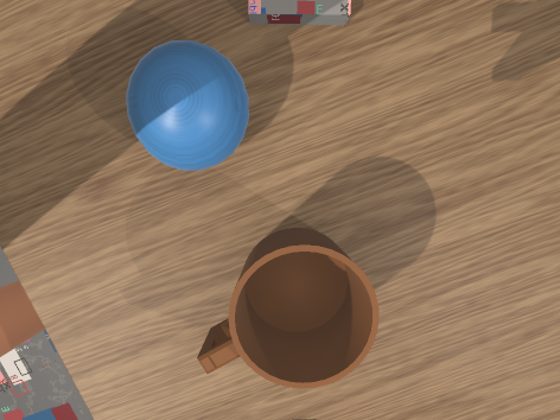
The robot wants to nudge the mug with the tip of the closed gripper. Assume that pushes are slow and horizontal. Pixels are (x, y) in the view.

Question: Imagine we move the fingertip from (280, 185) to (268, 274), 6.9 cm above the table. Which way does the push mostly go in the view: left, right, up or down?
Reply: down

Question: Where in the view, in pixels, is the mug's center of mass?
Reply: (291, 299)

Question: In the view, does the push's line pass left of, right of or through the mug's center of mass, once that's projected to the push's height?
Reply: Left of it

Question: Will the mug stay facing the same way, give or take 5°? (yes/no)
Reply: no
